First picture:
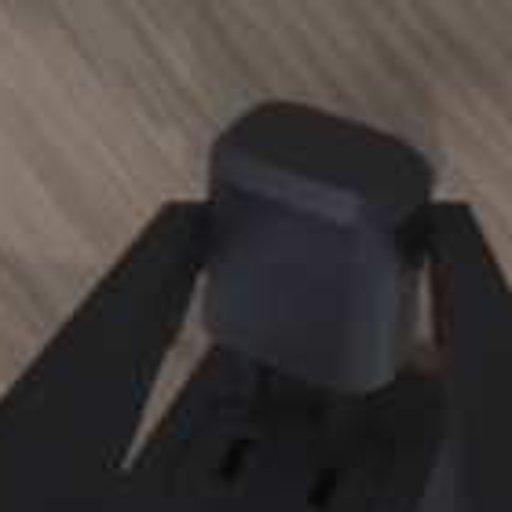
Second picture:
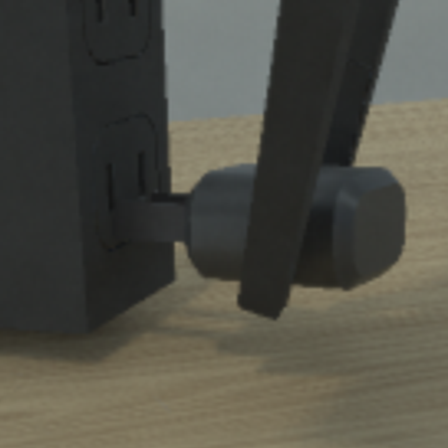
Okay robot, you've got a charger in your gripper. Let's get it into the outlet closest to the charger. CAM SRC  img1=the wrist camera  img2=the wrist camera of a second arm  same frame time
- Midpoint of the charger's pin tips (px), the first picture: (297, 429)
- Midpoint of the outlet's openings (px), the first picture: (279, 468)
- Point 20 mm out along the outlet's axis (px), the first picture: (274, 342)
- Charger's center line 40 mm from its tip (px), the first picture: (320, 181)
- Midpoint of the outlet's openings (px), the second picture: (127, 181)
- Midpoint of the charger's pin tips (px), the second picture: (134, 214)
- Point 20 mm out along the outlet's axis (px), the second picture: (236, 183)
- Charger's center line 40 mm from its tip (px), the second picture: (350, 226)
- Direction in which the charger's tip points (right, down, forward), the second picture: [-0.87, -0.08, 0.49]
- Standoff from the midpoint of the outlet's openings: 0.9 mm
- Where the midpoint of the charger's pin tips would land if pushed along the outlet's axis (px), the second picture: (129, 214)
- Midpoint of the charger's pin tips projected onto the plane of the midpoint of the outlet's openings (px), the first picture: (298, 434)

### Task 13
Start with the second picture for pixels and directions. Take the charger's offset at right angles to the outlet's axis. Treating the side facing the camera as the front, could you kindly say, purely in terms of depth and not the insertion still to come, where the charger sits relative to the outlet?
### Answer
Behind it

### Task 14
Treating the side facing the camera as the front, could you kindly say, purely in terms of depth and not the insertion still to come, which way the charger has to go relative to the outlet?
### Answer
Toward the front

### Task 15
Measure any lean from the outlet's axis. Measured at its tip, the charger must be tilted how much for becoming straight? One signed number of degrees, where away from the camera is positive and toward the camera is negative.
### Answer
-6°

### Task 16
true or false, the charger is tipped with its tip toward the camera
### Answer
false

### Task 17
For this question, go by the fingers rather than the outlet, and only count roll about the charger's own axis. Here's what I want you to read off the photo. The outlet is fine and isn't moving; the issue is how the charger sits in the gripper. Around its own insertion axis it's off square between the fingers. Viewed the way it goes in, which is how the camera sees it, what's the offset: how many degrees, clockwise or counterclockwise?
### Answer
23 degrees clockwise

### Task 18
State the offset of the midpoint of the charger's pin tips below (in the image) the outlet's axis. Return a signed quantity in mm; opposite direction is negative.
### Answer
5.8

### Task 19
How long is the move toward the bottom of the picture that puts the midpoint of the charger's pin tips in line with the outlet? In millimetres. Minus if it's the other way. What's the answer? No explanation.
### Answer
-5.8
